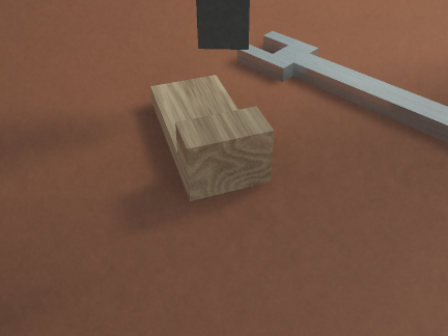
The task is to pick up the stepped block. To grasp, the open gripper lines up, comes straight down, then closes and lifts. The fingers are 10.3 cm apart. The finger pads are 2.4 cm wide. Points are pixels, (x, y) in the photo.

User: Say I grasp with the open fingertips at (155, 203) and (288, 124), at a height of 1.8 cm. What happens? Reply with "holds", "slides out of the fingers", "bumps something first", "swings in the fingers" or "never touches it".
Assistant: holds
